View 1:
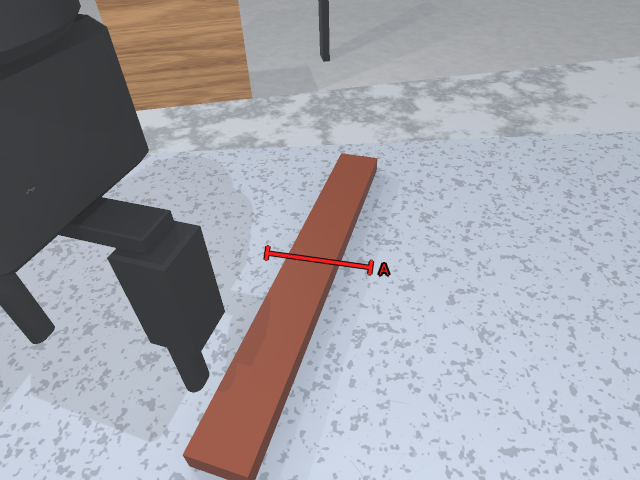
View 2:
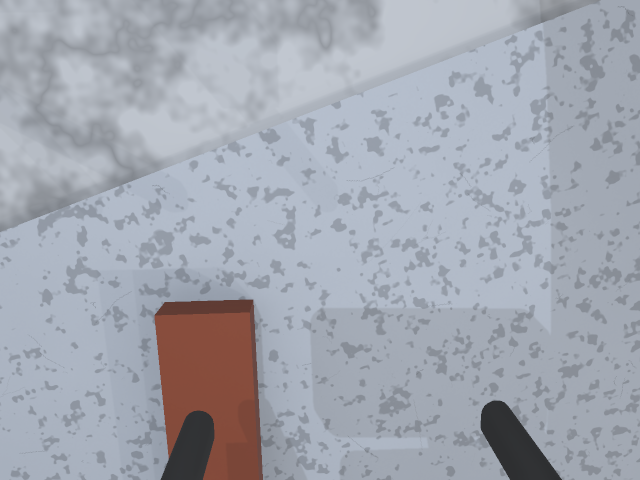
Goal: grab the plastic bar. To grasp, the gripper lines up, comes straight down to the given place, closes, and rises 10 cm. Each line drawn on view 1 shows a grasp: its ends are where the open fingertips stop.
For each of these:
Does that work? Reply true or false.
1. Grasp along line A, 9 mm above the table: true
